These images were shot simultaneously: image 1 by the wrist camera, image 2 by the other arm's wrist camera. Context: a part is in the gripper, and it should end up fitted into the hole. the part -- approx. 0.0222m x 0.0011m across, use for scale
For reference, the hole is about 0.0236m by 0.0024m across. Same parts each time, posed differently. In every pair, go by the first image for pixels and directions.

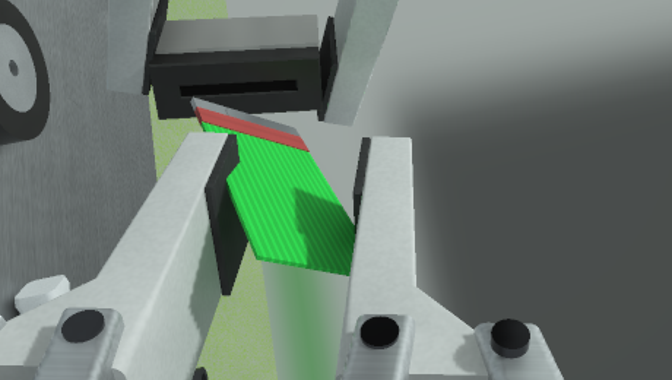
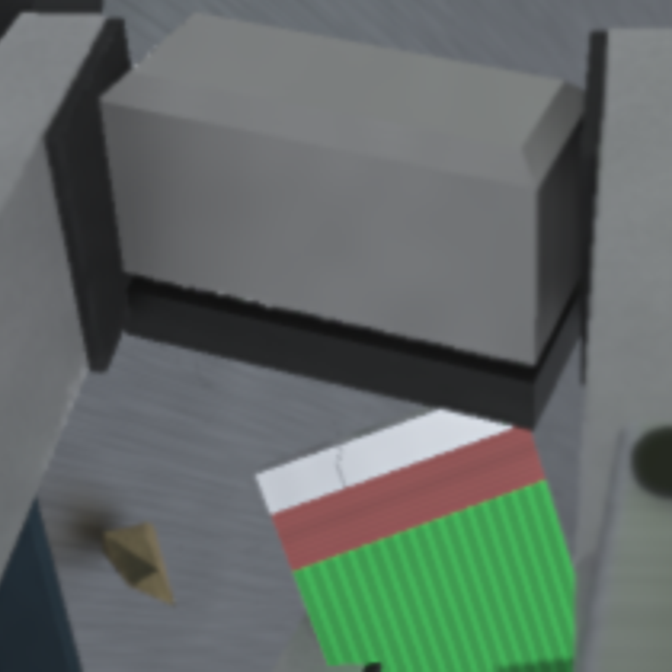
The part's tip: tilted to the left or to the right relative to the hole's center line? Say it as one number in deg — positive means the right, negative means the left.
-16

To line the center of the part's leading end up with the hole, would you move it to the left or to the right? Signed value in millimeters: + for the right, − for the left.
-1.9

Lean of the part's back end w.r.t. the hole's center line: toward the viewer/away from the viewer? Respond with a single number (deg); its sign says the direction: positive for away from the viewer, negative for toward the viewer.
-5

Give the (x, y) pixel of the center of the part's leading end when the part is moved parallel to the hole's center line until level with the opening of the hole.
(247, 91)

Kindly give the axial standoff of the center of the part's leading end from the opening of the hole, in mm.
9.8

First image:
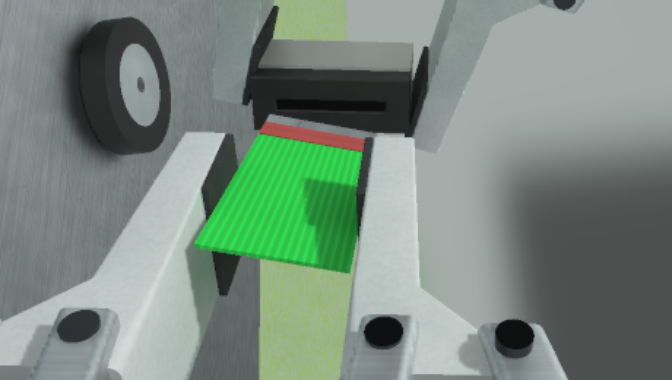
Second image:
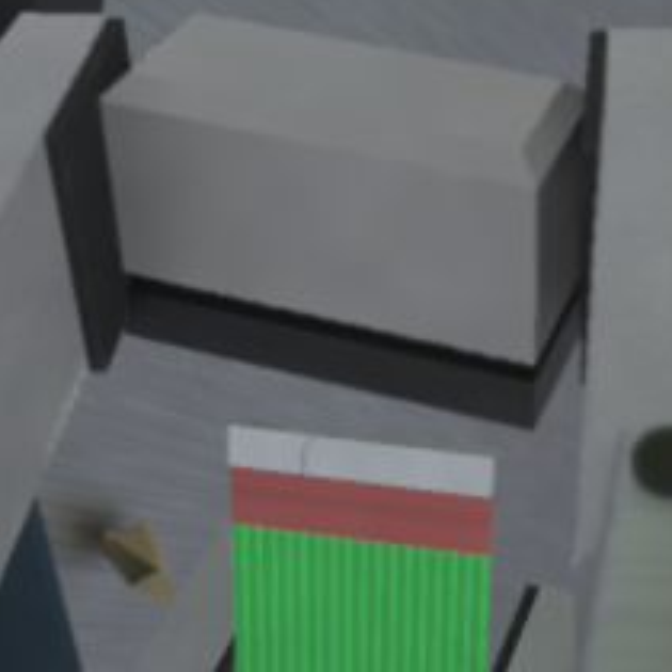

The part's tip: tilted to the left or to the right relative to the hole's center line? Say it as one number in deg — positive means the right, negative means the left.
2

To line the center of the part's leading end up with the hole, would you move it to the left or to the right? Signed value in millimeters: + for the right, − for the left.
0.1

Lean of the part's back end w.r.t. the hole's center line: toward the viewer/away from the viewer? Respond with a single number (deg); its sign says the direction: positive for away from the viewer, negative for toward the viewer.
-6

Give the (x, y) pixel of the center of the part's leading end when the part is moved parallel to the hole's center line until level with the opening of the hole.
(330, 103)

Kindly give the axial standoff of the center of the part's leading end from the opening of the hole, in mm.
10.5
